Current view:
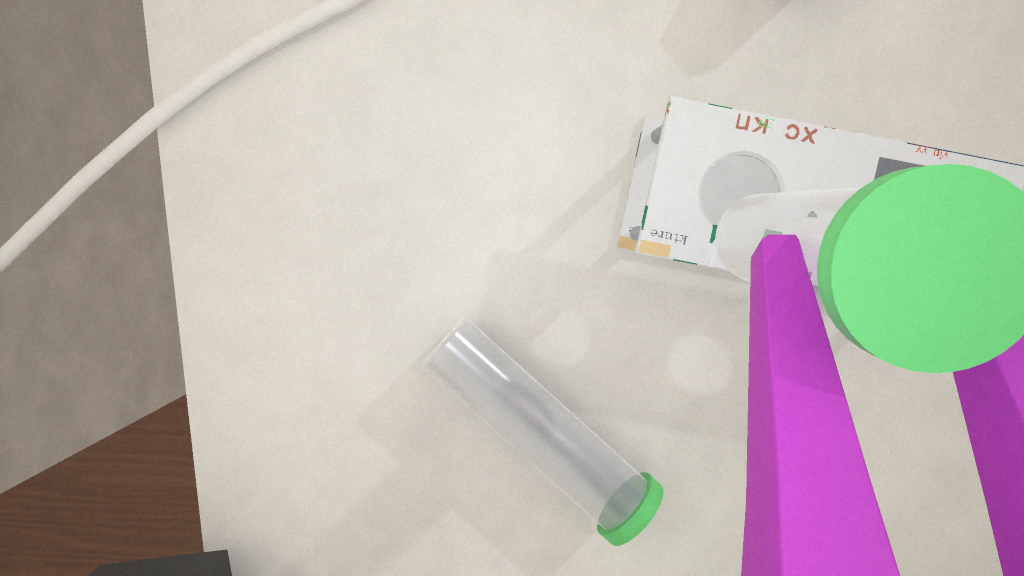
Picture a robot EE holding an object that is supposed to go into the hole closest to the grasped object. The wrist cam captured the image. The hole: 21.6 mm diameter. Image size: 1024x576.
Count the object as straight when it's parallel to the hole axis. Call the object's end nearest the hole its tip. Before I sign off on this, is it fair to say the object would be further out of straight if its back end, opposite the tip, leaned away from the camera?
No
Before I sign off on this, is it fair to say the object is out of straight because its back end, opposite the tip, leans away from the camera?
No
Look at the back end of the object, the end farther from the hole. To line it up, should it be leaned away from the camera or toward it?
Away
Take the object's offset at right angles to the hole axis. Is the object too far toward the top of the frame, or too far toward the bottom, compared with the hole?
Too far toward the bottom
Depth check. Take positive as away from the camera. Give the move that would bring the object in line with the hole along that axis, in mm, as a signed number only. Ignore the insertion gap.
+2.8
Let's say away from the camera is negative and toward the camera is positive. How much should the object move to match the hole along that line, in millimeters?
-2.8 mm
